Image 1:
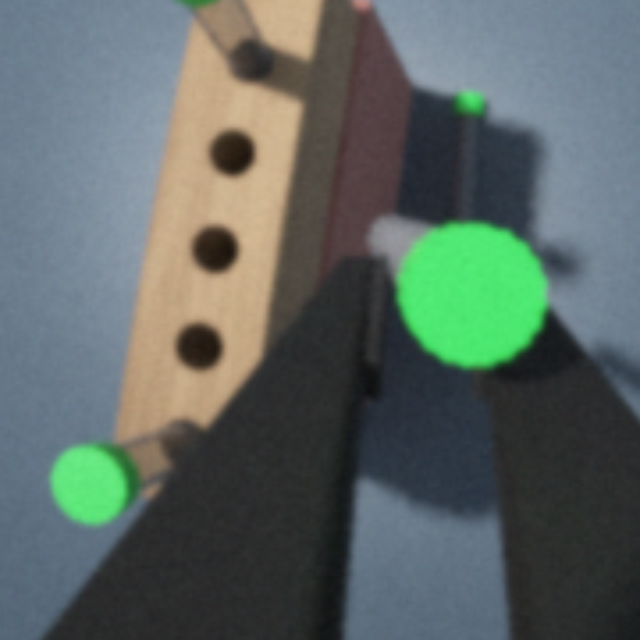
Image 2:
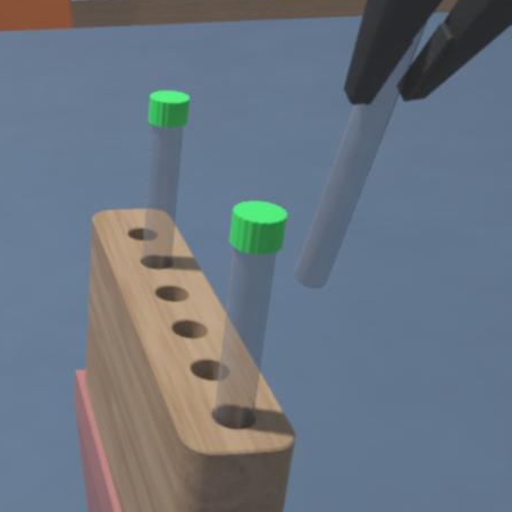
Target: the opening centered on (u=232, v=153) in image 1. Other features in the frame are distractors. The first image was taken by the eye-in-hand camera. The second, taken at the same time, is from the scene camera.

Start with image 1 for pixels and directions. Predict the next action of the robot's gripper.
Swing the held test tube's back end 6° left and 8° up in the image, pivoting on its tip. Shift the held test tube 33.9 mm left and 18.5 mm up in the image. Then push it straight in.
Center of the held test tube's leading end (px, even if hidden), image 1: [392, 239]
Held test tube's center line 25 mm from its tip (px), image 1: [402, 246]
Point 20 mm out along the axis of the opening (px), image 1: [211, 132]
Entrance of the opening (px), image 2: [172, 292]
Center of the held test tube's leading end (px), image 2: [309, 279]
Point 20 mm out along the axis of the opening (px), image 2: [177, 233]
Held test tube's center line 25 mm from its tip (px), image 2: [336, 206]
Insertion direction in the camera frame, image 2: [-0.01, 0.90, 0.44]
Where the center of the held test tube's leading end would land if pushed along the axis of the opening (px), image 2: [304, 310]
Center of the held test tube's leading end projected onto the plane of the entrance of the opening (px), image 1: [393, 244]
